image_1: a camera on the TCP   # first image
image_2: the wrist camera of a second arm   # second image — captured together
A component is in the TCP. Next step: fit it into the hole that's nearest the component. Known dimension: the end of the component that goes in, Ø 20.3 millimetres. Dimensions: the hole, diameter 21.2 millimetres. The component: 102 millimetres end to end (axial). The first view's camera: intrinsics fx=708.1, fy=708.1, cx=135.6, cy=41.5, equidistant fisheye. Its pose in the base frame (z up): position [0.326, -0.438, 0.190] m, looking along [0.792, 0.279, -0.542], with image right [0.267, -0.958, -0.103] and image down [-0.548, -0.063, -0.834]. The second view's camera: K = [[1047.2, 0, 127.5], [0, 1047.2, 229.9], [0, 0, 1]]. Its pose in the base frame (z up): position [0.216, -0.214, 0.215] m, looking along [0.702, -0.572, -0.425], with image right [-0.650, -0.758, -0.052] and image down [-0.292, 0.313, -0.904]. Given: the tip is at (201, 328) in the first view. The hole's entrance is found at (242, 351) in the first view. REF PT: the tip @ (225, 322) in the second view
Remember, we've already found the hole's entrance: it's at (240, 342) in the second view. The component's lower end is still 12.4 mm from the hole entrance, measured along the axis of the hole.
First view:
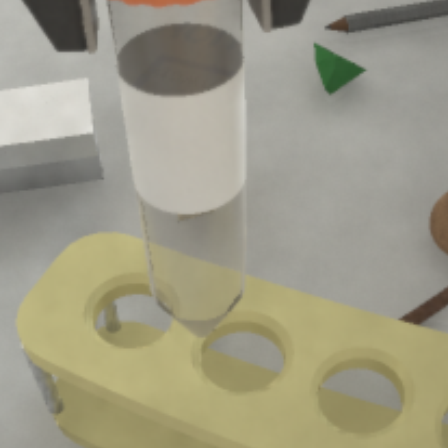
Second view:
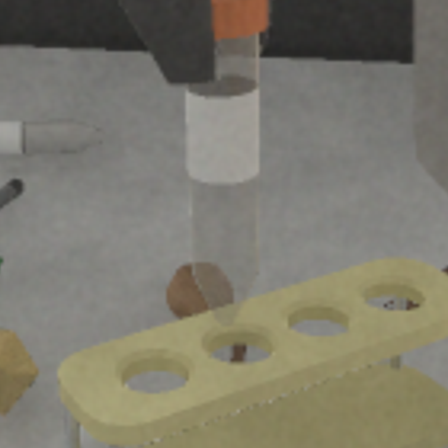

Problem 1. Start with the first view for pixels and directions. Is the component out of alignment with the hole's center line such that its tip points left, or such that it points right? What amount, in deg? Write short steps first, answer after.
Tip at (201, 328)
50 mm back along its center line: (189, 175)
If it were straight, that would be at (190, 175)
The difference has a component of 0.9 px left
At about 5.53 px/mm, that's 0.9 / 5.53 = 0.2 mm
Its tail end leans asin(0.2 / 50) = 0° that way
Final answer: 0°
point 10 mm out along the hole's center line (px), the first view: (242, 329)
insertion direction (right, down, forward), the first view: [0.10, 0.83, 0.54]
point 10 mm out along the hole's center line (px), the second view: (239, 315)
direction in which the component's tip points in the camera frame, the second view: [0.05, 0.90, 0.43]
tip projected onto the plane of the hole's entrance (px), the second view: (226, 356)
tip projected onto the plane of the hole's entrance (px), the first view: (203, 355)
